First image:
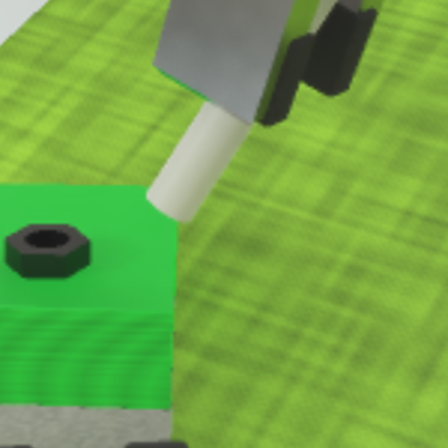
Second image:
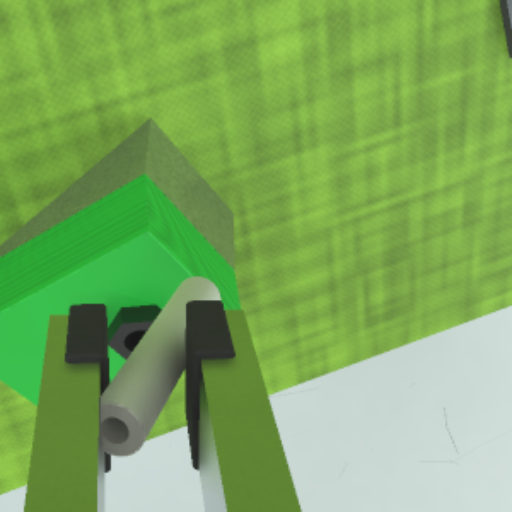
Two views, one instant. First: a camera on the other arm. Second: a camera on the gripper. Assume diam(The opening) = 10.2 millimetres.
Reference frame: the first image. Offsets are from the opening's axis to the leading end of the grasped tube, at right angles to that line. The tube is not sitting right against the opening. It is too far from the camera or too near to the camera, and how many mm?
Too near to the camera, by 35 mm.
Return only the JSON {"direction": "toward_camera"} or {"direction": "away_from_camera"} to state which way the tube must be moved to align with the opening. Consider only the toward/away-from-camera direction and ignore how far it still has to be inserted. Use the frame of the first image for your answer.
{"direction": "away_from_camera"}
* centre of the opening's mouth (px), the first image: (47, 238)
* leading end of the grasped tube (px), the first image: (168, 207)
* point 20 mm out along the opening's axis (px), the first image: (45, 154)
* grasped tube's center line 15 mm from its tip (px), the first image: (210, 143)
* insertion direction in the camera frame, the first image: [0.02, 0.90, 0.44]
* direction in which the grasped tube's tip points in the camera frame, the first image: [-0.49, 0.78, 0.38]
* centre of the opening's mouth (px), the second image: (142, 341)
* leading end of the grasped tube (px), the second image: (198, 297)
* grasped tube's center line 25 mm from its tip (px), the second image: (167, 347)
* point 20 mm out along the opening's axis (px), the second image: (145, 402)
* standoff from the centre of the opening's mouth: 22 mm
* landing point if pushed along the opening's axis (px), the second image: (190, 230)
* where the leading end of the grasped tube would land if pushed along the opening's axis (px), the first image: (166, 309)
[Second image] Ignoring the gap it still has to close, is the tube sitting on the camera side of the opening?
Yes
